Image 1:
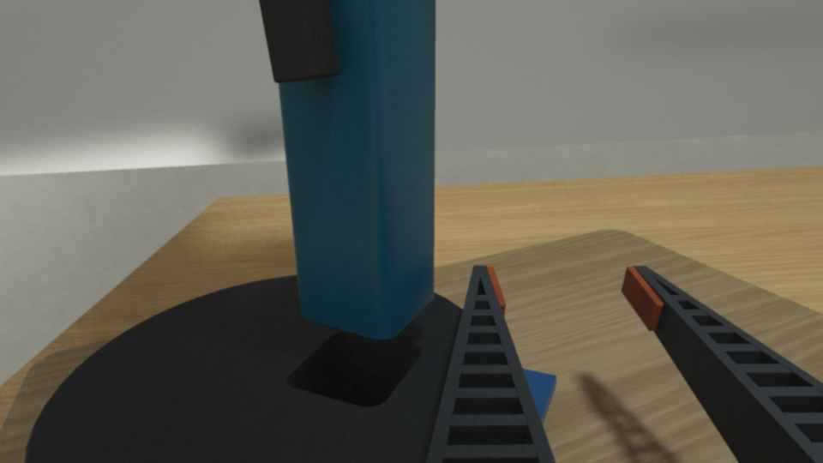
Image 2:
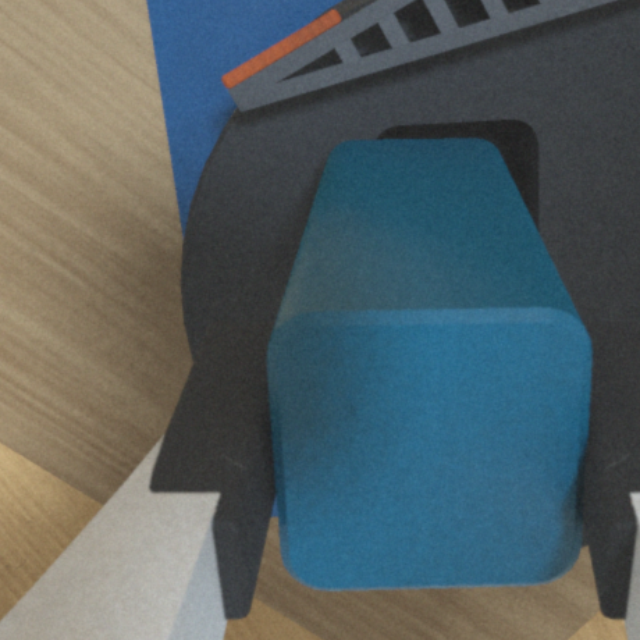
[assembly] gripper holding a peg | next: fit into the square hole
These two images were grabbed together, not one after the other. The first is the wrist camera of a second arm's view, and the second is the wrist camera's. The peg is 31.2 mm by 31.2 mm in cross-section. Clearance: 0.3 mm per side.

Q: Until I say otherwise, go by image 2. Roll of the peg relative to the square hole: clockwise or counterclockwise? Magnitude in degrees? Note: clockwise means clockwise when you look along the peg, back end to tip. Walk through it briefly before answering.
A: Across its tip, its midline runs from (335, 225) to (495, 223)
Matched to the square hole, that would run from (335, 228) to (495, 219)
So it's rolled about 2° clockwise
Final answer: Clockwise, 2°
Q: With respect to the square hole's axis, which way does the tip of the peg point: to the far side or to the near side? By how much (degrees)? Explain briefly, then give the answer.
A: If it were straight, the peg would be seen about 18° from end-on
It's seen about 15° from end-on
Its back end leans 18 - 15 = 3° to the near side, so its tip points to the far side
Final answer: Far side, 3°
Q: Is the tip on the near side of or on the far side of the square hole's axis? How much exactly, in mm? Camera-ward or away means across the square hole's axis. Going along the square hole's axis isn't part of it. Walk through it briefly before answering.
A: Image 2: tip at (415, 224), square hole at (458, 203)
Image 1: tip at (369, 307), square hole at (356, 364)
Let g be the gap along the axis, d the offset away from image 2's camera, and s the offset to the right in image 2
s ≈ -8.5 mm
In image 2 it looks 1.8 mm out along the axis: 0.29 g + 0.95 d + 0.07 s = 1.8
In image 1 it looks 16.0 mm out along the axis: 0.83 g + 0.26 d - 0.5 s = 16.0
Solving: g = 14.8 mm, d = -2.0 mm
Final answer: Near side, 2.0 mm
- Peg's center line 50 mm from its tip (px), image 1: (362, 139)
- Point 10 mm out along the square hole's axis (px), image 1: (353, 335)
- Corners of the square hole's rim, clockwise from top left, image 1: (279, 383), (339, 328), (427, 346), (378, 411)
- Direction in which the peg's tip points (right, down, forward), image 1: [0.01, 0.93, 0.37]
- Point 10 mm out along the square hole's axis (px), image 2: (461, 218)
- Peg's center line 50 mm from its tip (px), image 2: (421, 320)
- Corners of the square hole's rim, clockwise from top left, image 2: (371, 127), (538, 117), (539, 275), (382, 284)
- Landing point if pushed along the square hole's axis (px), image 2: (413, 201)
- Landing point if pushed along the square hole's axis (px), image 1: (373, 349)
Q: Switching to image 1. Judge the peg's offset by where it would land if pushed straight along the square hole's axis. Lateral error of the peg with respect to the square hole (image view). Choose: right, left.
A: Right
